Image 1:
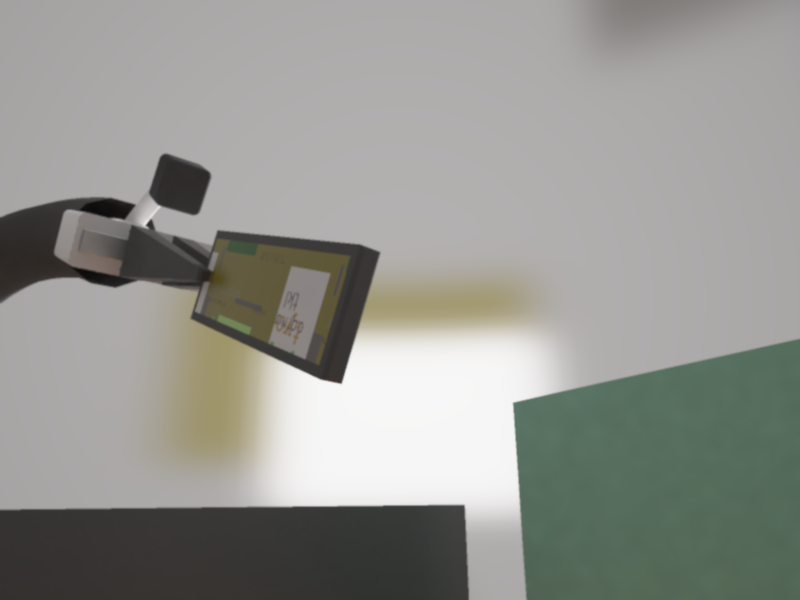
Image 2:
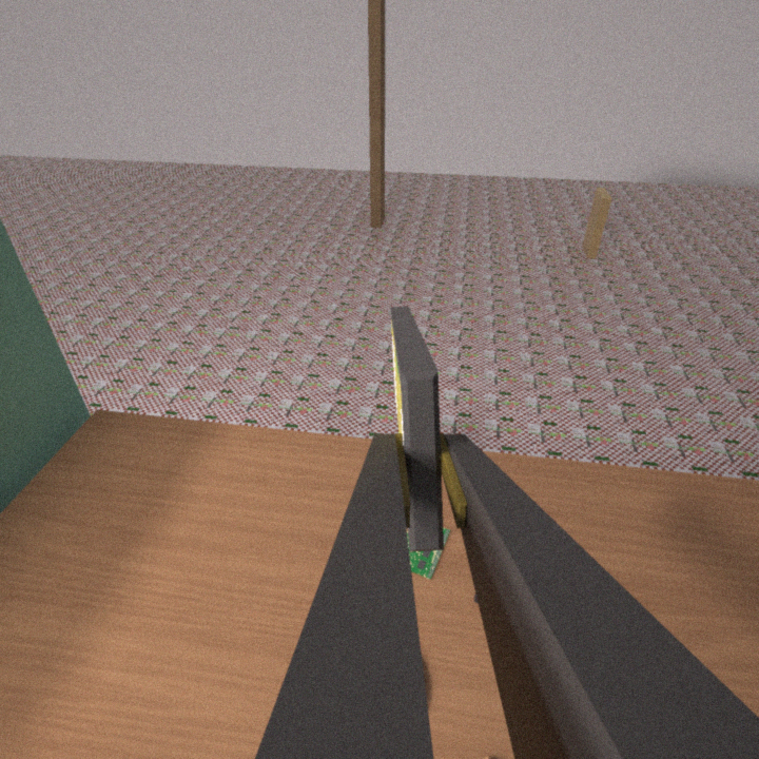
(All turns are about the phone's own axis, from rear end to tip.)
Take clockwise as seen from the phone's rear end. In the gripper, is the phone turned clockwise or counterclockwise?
counterclockwise
